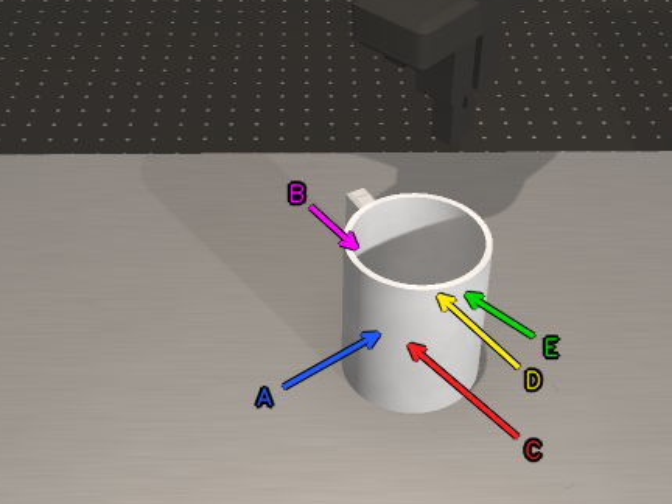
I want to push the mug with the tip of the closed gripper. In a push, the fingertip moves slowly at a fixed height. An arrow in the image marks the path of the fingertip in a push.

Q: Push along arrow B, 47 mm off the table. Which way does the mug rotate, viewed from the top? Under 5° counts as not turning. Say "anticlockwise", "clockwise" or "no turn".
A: no turn
